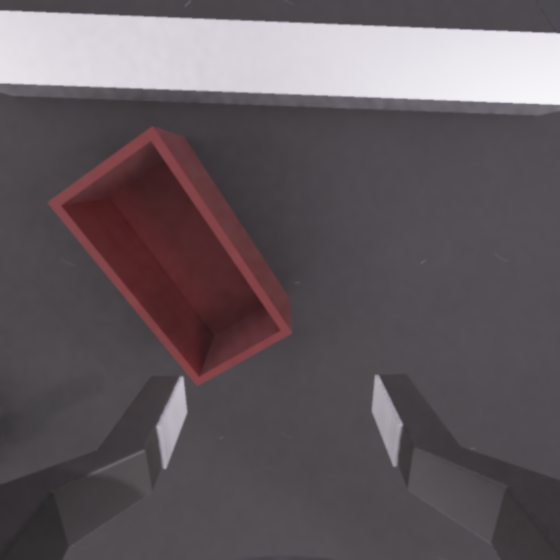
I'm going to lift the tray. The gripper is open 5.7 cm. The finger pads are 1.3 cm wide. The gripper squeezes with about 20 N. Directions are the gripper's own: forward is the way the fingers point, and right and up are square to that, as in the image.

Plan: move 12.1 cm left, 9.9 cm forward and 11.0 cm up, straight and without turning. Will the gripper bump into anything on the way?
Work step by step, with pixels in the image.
Path of the gripper's tip: (279, 393) to (25, 70)
Height above the table: 11.0 cm to 1.1 cm
After 12.1 cm, a finger hits the tray at (162, 140).
Answer: Yes

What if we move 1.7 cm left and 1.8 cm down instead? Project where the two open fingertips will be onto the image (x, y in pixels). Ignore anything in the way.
(136, 443) and (314, 441)

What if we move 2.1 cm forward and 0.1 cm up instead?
(200, 354) and (358, 353)
